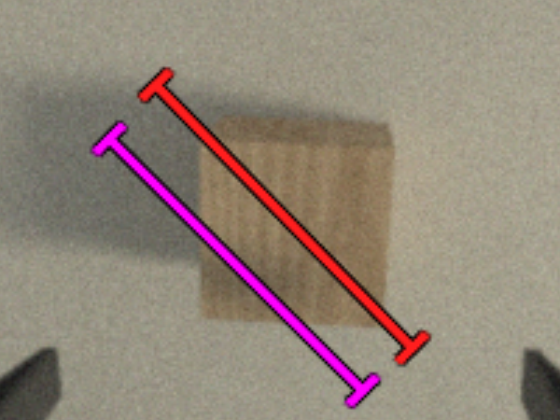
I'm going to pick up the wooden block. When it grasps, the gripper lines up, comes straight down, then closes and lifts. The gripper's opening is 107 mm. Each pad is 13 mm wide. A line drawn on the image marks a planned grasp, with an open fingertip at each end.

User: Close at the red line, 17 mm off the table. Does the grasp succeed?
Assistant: Yes.
